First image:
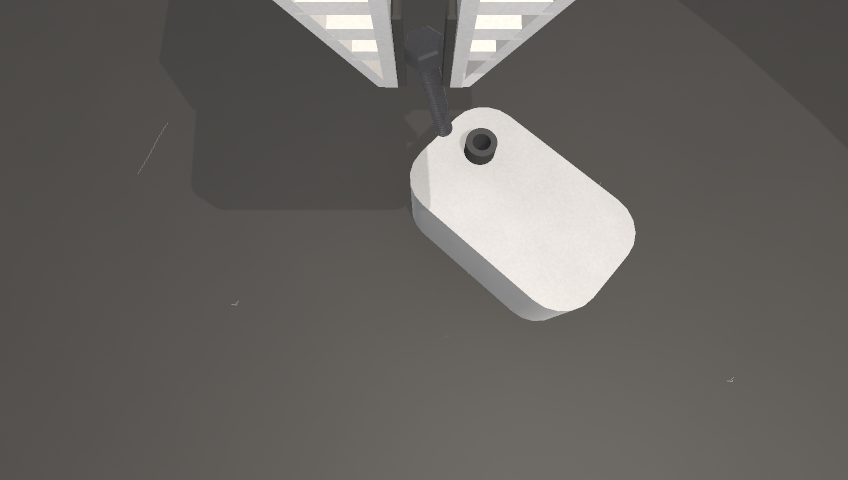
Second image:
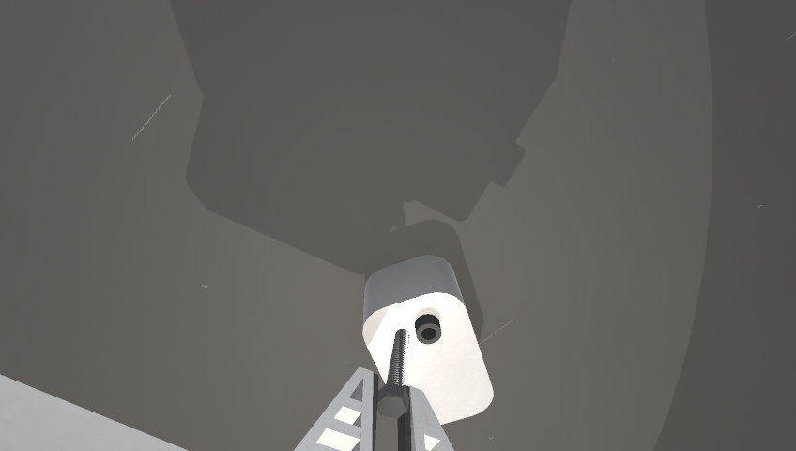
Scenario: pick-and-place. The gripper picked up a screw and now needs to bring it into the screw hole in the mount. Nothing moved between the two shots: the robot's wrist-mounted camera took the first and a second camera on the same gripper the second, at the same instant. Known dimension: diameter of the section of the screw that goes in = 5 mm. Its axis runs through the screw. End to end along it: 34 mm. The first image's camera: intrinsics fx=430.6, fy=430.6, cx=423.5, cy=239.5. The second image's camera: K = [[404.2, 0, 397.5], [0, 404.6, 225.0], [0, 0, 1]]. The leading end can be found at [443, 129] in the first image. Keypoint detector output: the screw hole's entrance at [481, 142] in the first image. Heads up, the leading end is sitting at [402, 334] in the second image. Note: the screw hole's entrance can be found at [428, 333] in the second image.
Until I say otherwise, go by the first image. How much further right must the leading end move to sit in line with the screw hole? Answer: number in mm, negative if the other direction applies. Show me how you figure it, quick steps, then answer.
Leading end at [443, 129], screw hole at [481, 142]
Gap along the axis ≈ 6.7 mm
Pushed straight in, it lands at [442, 141]
Its miss has a component of 38.4 px left
Scale that way ≈ 3.41 px/mm
Offset = 38.4 / 3.41 = 11.3 mm
So: 11.3

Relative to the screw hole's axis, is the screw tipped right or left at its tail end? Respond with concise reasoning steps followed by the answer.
Leading end at [443, 129]
30 mm back along its center line: [425, 54]
If it were straight, that would be at [450, 55]
The difference has a component of 24.6 px left
At about 4.69 px/mm, that's 24.6 / 4.69 = 5.2 mm
Its tail end leans asin(5.2 / 30) = 10° that way, so its leading end points right
So: left
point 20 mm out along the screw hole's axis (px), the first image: [492, 102]
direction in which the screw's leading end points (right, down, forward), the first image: [0.17, 0.30, 0.94]
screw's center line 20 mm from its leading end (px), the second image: [396, 372]
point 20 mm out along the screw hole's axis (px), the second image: [436, 375]
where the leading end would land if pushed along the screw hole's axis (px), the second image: [401, 322]

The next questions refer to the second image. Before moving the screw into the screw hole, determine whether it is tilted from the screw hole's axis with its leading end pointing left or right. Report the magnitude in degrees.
right, 7°
